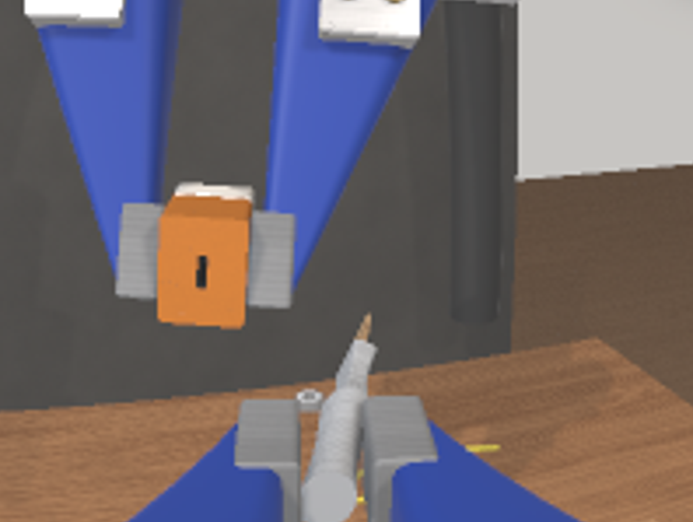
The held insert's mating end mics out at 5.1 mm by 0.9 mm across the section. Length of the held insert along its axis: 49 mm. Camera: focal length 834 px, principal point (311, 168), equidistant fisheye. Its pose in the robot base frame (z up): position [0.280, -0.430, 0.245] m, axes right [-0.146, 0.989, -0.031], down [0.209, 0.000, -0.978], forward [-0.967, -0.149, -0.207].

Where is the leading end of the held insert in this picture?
(363, 326)
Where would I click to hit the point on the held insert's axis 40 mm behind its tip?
(335, 458)
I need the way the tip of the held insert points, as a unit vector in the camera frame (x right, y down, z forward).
[0.15, -0.25, 0.96]
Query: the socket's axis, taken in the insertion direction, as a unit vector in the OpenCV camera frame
[-0.02, -0.21, 0.98]
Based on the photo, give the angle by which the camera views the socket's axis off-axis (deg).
20°
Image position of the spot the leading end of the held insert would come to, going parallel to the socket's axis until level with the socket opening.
(363, 325)
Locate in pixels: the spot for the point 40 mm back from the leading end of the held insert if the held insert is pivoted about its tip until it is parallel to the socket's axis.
(389, 446)
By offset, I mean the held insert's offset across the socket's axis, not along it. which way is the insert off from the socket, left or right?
right
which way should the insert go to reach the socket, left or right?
left
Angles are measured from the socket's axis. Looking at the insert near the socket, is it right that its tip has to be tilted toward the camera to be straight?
No
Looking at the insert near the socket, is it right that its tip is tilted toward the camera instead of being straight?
Yes
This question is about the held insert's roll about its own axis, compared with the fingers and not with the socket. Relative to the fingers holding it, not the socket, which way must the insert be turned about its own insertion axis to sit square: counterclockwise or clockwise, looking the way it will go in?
Counterclockwise
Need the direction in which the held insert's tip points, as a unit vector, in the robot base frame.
[-1.00, 0.00, 0.05]
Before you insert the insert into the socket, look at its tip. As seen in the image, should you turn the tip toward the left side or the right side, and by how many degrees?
The left side, 10 degrees
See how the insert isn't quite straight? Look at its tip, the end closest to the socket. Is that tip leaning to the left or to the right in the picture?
Right
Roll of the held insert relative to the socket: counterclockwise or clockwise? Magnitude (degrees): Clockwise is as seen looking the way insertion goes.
Unclear from this view: probably between 38° clockwise and 9° clockwise. I'd look again from closer, or from another side.
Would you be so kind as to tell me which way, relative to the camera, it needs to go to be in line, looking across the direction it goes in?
Toward the camera
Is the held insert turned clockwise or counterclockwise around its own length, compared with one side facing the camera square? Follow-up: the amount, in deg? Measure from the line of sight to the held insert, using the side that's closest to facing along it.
Unclear from this view: somewhere between 27° clockwise and 2° counterclockwise. I'd look again from closer, or from another side.
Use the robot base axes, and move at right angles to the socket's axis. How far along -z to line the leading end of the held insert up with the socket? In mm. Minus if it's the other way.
-10.6
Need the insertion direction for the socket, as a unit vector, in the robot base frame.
[-0.99, -0.17, 0.00]
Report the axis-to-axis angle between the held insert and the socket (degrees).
10°
